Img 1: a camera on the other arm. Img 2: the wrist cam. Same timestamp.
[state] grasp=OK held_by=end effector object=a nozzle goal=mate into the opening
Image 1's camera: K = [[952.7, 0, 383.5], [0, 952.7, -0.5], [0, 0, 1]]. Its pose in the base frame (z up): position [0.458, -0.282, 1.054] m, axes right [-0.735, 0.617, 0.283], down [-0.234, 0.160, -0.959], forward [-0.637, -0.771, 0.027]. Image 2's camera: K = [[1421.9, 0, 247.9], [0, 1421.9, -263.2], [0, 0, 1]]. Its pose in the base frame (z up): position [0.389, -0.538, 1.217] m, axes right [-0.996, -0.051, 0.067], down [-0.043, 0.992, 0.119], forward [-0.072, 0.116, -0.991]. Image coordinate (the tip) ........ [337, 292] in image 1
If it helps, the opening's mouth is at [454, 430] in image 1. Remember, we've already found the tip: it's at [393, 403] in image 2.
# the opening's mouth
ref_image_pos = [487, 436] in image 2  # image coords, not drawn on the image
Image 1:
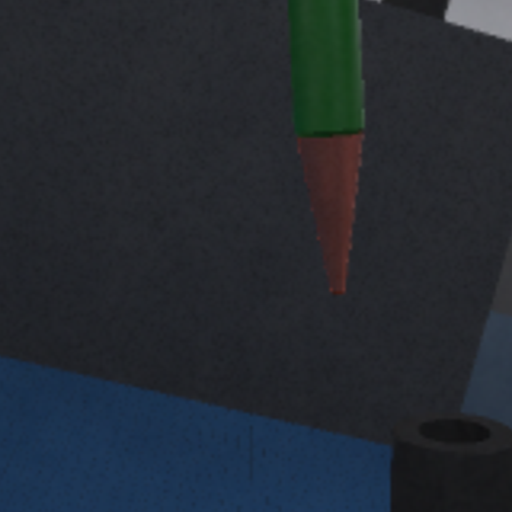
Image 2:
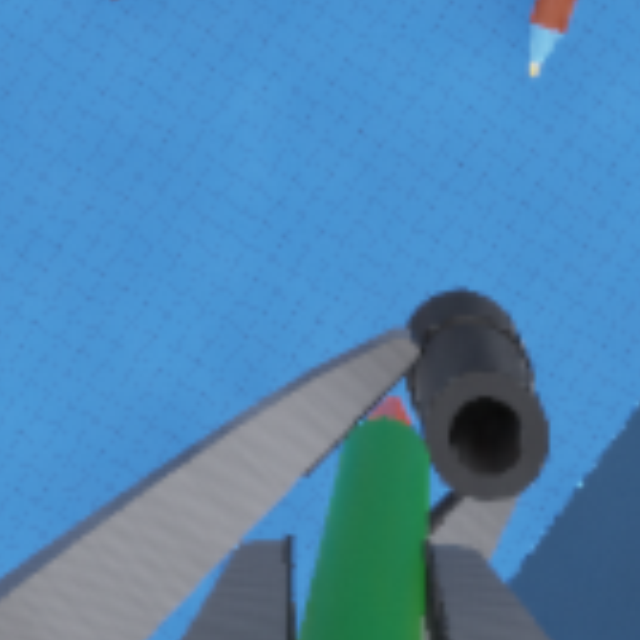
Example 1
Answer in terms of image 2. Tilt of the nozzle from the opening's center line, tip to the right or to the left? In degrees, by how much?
4° right

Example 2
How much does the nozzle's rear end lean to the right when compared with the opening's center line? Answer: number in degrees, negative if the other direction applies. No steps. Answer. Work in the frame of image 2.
-4

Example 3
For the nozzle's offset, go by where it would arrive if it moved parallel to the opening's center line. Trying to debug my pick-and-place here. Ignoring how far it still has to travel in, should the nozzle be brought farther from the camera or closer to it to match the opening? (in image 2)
Farther

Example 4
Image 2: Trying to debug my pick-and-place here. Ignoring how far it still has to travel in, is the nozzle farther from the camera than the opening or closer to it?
Closer

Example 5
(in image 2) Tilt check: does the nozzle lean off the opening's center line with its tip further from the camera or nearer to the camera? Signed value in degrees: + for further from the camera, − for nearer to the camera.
3

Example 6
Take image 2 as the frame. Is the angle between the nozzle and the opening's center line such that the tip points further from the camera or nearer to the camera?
Further

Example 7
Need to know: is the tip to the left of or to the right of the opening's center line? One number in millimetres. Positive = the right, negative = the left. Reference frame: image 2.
-14

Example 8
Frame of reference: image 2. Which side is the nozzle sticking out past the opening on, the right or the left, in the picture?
left
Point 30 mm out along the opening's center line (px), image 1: [458, 255]
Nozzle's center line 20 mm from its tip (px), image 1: [332, 177]
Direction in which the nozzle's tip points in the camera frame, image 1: [0.06, 0.99, -0.09]
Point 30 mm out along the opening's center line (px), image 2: [508, 508]
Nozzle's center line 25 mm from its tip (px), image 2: [386, 456]
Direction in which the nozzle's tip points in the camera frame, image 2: [0.14, 0.16, 0.98]
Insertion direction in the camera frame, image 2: [0.06, 0.12, 0.99]
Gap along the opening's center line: 23 mm
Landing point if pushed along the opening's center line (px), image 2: [387, 357]
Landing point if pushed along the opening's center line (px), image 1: [332, 431]

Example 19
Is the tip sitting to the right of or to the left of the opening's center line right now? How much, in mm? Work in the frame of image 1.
21 mm left

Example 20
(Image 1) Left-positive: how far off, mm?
21 mm
